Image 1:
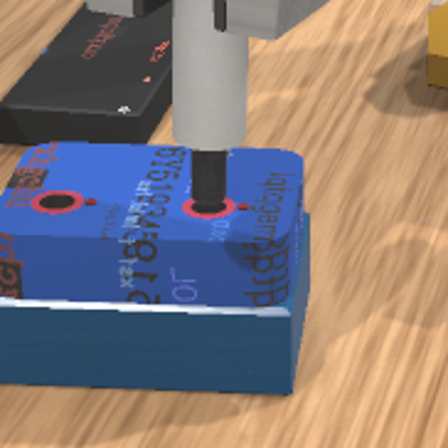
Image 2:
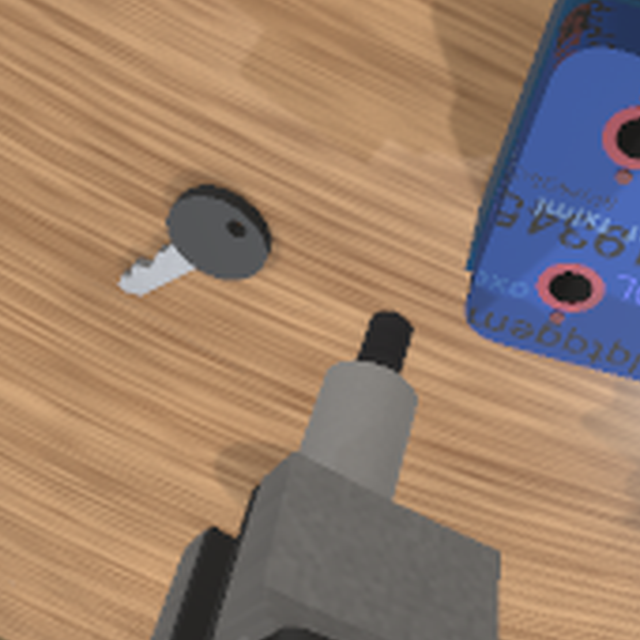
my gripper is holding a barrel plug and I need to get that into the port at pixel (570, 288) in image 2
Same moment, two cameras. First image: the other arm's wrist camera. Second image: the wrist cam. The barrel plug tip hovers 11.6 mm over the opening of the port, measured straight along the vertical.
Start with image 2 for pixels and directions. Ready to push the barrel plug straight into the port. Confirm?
No. Tilt the barrel plug's tail end 3° closer to the camera, pivoting on its leading end. Move the barrel plug 21.4 mm right. Then push it straight in.
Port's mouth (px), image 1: (208, 206)
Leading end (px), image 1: (208, 199)
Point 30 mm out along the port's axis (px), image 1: (202, 36)
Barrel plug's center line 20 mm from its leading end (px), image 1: (210, 79)
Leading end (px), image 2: (393, 321)
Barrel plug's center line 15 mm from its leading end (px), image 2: (362, 419)
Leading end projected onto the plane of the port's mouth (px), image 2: (411, 258)
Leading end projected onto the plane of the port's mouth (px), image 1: (210, 267)
